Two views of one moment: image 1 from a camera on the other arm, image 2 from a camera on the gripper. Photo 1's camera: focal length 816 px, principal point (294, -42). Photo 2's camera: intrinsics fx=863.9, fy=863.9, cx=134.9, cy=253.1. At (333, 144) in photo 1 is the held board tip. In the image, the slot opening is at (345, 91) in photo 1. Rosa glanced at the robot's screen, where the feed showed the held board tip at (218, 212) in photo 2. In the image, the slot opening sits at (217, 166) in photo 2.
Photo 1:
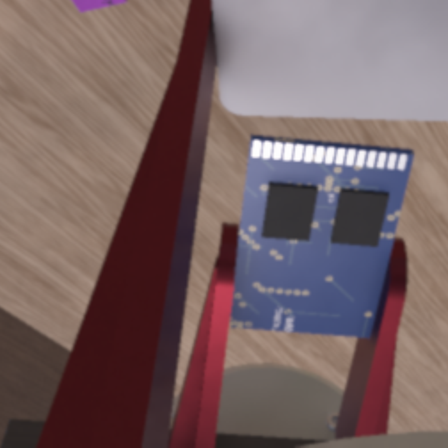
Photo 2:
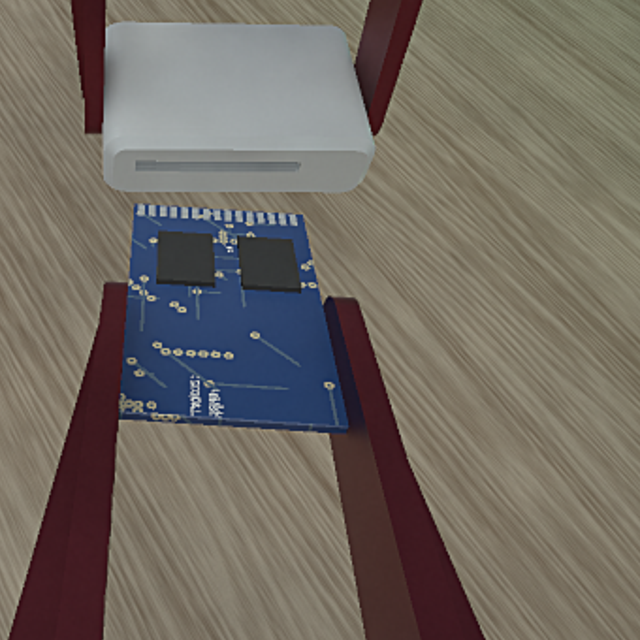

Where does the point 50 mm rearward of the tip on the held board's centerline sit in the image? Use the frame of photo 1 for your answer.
(300, 320)
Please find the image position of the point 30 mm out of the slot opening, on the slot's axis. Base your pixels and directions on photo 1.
(336, 173)
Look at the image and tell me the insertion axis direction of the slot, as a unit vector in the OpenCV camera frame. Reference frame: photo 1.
[0.02, -0.69, -0.73]
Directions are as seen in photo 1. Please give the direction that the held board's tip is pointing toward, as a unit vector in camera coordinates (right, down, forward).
[0.12, -0.88, -0.46]
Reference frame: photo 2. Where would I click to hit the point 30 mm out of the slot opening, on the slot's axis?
(233, 294)
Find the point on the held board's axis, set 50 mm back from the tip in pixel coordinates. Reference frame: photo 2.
(232, 407)
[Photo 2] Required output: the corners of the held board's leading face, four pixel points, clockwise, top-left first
(134, 203), (302, 214), (301, 221), (133, 210)
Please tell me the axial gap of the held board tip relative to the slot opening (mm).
14 mm
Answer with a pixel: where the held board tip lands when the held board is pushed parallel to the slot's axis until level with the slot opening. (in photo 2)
(211, 157)
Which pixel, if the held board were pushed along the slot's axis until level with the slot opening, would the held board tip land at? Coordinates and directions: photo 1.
(337, 104)
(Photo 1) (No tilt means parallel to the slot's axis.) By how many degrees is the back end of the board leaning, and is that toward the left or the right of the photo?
3°, toward the left.
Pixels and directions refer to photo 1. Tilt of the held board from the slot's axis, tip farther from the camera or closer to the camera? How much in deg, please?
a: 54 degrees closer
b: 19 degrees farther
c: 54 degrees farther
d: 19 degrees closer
b
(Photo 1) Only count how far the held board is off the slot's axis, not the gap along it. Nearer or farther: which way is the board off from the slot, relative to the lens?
Nearer
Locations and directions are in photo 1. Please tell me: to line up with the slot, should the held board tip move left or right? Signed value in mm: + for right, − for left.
+1
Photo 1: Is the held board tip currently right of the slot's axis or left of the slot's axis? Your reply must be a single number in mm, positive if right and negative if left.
-1
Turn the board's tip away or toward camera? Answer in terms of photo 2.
toward
